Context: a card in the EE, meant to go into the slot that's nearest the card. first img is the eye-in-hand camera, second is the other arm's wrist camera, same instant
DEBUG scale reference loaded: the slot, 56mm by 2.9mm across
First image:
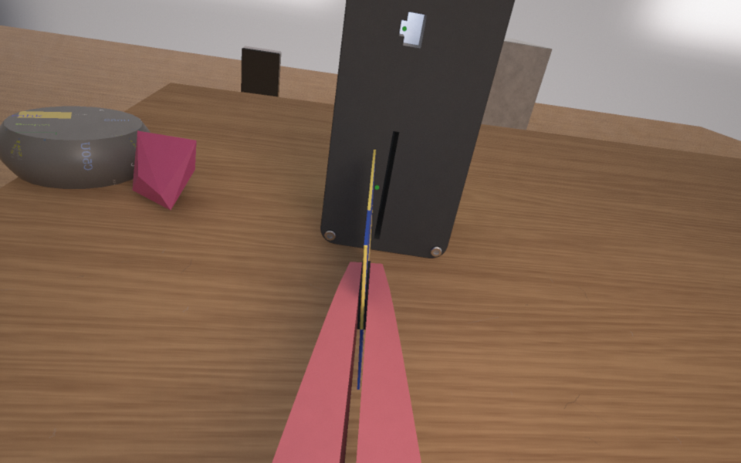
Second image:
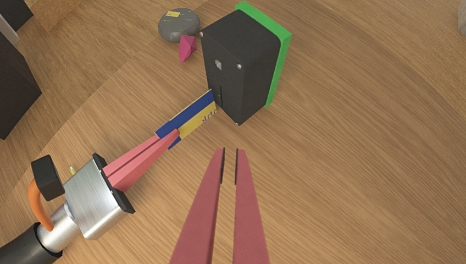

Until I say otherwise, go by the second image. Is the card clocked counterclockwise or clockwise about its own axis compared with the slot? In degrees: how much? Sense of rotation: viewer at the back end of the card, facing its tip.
counterclockwise, 6.0°
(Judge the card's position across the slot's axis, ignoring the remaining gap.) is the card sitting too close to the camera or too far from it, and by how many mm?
too far from the camera, 8.0 mm
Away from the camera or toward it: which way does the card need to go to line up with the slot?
toward
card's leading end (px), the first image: (371, 205)
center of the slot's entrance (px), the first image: (385, 188)
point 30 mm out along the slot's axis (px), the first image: (385, 215)
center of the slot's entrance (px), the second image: (221, 97)
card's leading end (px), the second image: (214, 101)
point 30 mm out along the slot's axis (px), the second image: (203, 111)
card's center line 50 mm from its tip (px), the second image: (184, 124)
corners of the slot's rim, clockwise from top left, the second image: (219, 85), (221, 87), (223, 108), (221, 107)
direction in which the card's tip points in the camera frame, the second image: [0.75, -0.62, 0.25]
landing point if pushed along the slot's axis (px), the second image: (218, 97)
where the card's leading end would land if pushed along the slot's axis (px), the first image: (372, 198)
